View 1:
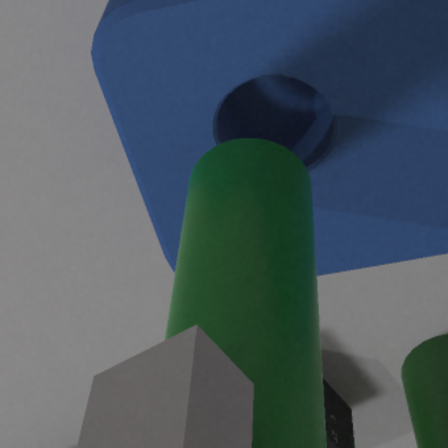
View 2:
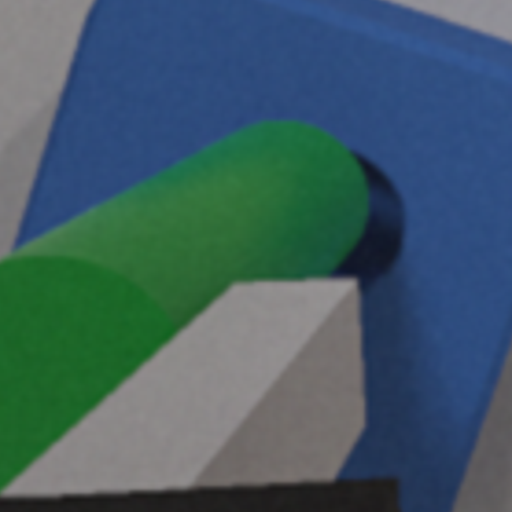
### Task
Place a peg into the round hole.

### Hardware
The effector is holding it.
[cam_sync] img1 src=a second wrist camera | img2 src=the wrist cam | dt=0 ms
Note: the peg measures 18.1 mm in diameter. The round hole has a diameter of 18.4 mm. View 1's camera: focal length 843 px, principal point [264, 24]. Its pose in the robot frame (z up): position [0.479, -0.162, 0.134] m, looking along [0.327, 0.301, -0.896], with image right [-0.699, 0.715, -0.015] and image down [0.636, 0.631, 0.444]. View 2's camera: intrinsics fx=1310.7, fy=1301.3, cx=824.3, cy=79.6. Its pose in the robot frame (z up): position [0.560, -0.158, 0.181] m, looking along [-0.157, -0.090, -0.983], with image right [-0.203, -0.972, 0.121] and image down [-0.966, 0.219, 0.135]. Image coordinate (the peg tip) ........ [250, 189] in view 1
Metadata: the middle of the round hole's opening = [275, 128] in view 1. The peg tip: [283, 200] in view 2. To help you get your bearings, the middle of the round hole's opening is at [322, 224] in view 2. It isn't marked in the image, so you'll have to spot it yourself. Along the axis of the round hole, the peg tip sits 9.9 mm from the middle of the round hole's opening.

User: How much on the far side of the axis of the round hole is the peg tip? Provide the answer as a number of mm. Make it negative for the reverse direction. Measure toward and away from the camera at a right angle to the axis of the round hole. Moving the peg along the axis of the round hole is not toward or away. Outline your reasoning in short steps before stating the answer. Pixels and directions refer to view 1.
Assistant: View 1: tip at [250, 189], round hole at [275, 128]
View 2: tip at [283, 200], round hole at [322, 224]
Let g be the gap along the axis, d the offset away from view 1's camera, and s the offset to the right in view 1
s ≈ -3.5 mm
In view 1 it looks 8.9 mm out along the axis: 0.55 g + 0.83 d + 0.02 s = 8.9
In view 2 it looks -4.8 mm across the axis (down is positive): -0.98 d + 0.2 s = -4.8
Solving: g = 10.0 mm, d = 4.2 mm
Answer: 4.2

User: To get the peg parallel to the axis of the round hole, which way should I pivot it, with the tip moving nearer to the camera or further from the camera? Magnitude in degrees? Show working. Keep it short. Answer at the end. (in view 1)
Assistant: If it were straight, the peg would be seen about 37° from end-on
It's seen about 37° from end-on
Its rear end leans 37 - 37 = 0°
Answer: 0°
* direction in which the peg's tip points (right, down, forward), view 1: [0.02, -0.44, 0.90]
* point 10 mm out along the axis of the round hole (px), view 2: [299, 246]
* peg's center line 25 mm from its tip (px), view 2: [204, 262]
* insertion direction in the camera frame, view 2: [-0.12, -0.13, 0.98]
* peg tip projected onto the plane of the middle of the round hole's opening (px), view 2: [307, 181]
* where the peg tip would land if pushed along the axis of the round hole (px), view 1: [252, 150]

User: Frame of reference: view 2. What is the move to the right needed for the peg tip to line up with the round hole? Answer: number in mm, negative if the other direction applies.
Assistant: 1.4
